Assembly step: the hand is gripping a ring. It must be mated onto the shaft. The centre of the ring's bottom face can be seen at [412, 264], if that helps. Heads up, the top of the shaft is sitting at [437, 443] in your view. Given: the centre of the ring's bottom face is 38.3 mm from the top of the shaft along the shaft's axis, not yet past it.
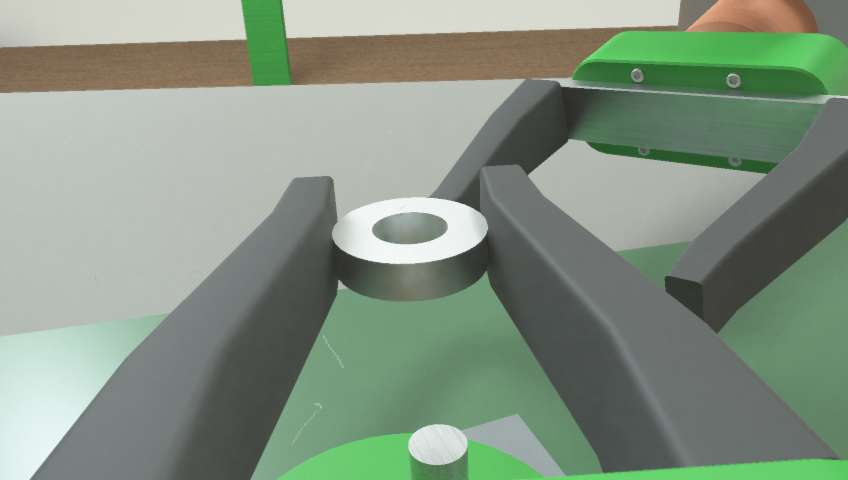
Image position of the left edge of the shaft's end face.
[408, 445]
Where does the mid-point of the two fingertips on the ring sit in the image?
[409, 215]
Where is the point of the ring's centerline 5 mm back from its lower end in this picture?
[410, 242]
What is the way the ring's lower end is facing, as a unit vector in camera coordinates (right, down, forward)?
[0.04, 0.91, 0.42]
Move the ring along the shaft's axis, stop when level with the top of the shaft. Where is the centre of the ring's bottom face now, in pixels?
[420, 412]
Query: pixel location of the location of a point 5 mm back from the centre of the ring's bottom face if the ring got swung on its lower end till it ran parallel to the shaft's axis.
[410, 242]
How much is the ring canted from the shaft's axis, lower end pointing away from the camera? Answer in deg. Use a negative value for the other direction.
0
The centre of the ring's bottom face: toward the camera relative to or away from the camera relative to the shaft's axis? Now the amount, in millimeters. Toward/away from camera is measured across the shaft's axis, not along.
Away, 11.0 mm
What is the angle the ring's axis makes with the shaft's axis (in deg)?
0 degrees
